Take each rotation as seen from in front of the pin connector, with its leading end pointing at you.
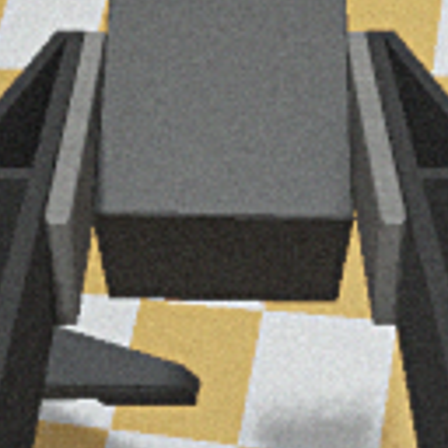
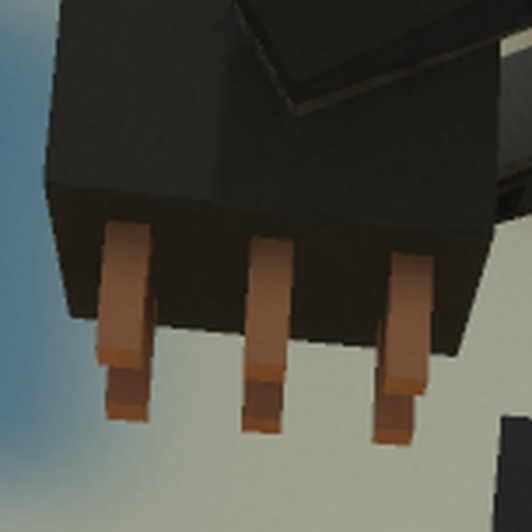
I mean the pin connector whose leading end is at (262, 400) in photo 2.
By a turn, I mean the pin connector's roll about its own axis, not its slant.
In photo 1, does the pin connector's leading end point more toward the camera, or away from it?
away
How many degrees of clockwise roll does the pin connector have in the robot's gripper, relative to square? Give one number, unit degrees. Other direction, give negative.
-1
